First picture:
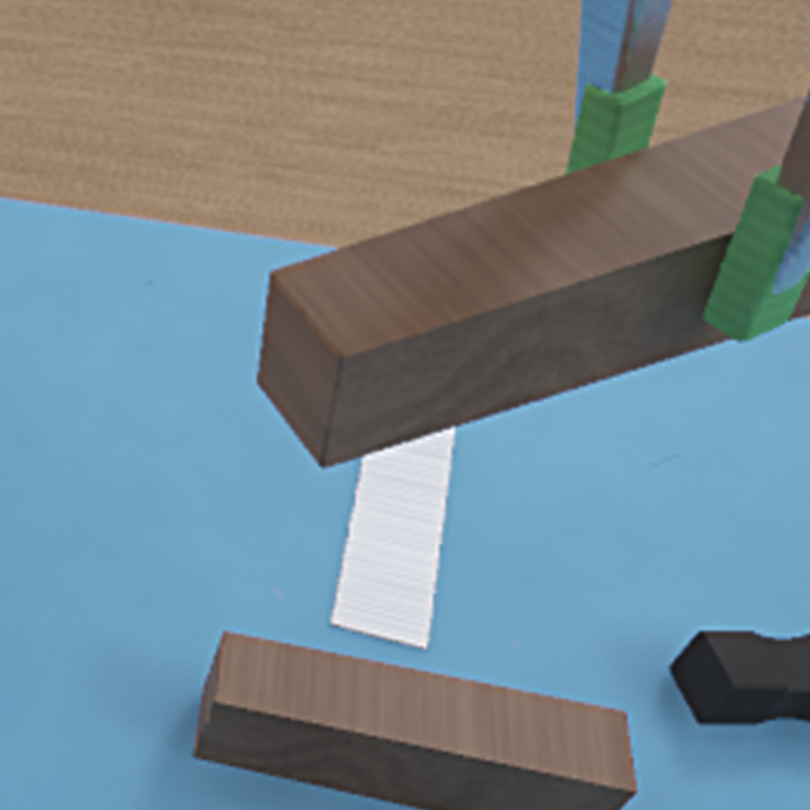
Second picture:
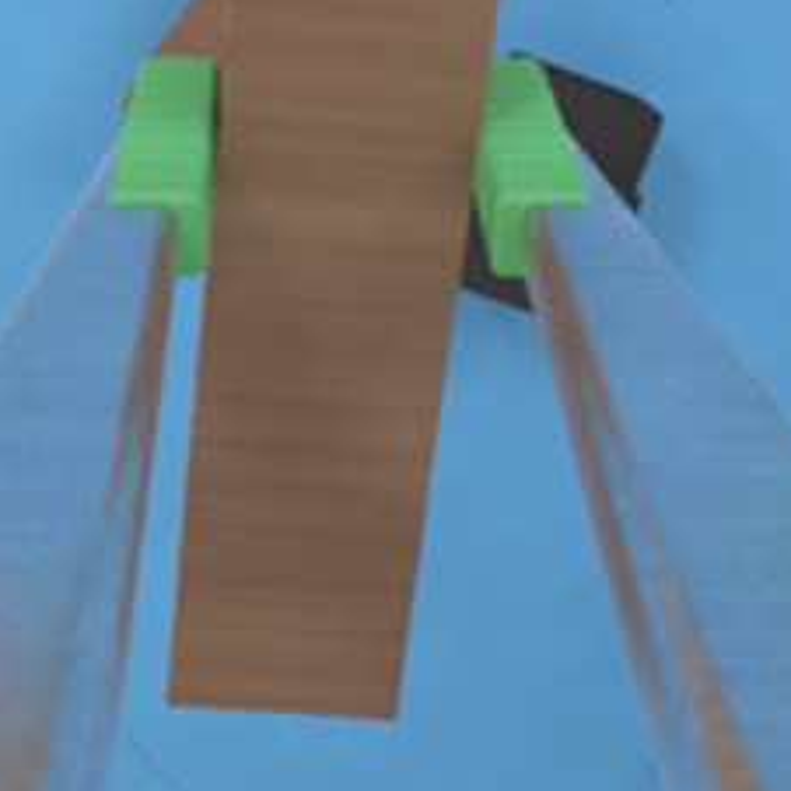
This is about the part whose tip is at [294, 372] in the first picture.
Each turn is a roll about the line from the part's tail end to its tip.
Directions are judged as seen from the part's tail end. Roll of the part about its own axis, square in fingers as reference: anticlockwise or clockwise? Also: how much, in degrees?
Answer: 1° anticlockwise
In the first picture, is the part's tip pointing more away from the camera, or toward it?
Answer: toward
